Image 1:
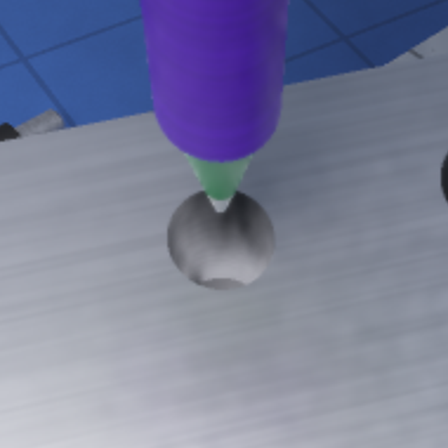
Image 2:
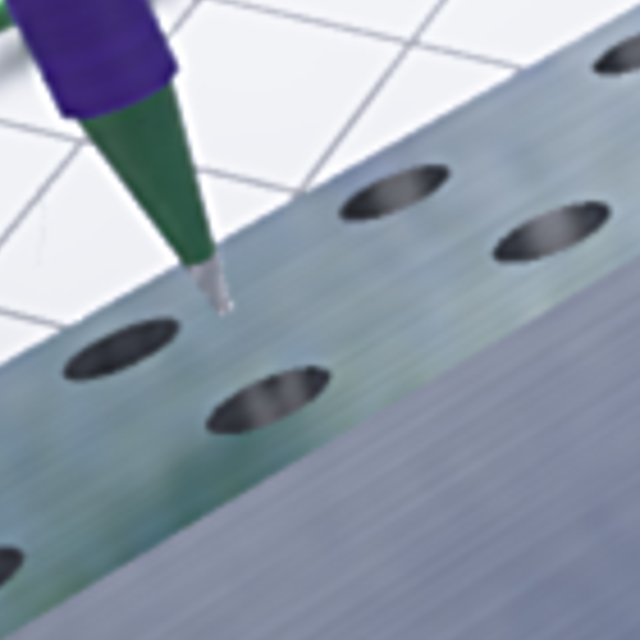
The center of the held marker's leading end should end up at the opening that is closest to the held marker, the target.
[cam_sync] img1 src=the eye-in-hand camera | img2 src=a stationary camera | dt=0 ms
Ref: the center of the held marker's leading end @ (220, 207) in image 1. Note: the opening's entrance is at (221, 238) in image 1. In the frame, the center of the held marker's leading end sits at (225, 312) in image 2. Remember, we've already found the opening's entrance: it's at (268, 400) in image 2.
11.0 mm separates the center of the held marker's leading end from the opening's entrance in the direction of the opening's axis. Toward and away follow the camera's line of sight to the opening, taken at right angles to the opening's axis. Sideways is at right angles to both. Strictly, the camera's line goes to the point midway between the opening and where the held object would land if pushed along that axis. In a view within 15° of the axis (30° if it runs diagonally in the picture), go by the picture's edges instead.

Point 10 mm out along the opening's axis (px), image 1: (220, 207)
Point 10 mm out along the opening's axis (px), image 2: (230, 320)
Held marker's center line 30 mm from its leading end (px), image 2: (107, 63)
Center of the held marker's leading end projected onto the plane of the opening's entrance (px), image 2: (267, 399)
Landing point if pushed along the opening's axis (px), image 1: (221, 241)
